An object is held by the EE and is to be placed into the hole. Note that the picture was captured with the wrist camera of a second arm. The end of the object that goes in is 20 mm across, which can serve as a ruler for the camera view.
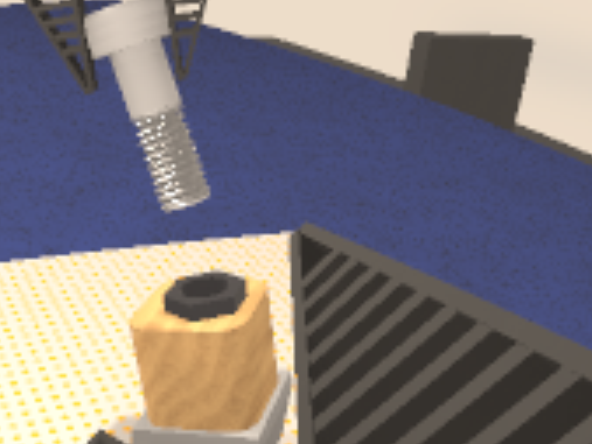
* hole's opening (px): (204, 287)
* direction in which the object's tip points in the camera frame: [0.30, 0.88, 0.36]
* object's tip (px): (186, 202)
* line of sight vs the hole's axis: 67.0 degrees
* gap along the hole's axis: 42.2 mm
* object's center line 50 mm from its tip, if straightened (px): (166, 71)

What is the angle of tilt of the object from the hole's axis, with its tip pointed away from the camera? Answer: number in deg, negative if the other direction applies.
-7.2

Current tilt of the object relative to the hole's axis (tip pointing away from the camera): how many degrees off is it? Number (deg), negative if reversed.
-7.2
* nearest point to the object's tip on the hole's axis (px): (189, 189)
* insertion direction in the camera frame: [0.13, 0.87, 0.48]

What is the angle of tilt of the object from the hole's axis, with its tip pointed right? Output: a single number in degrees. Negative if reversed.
9.4

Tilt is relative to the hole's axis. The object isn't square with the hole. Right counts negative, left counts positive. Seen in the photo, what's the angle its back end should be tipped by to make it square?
-9.4°
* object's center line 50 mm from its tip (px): (144, 75)
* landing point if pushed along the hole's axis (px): (202, 304)

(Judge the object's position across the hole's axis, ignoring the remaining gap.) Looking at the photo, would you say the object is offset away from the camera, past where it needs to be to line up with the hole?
No

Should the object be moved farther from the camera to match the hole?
Yes
